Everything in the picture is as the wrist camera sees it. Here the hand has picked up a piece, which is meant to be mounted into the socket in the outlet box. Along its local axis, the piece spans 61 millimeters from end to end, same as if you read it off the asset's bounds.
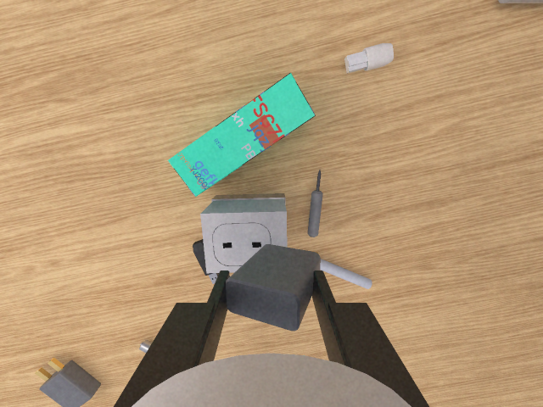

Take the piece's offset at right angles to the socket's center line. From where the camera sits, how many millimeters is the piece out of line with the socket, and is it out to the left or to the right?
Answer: 40 mm, to the right

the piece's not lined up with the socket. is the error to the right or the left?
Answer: to the right

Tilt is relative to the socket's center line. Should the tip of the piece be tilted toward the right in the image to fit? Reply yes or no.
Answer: no

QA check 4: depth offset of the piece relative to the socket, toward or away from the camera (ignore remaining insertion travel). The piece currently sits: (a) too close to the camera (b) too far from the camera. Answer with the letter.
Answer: a

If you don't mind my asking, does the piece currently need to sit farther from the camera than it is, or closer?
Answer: farther

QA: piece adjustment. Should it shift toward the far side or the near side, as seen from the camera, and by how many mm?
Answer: Far side, 3 mm
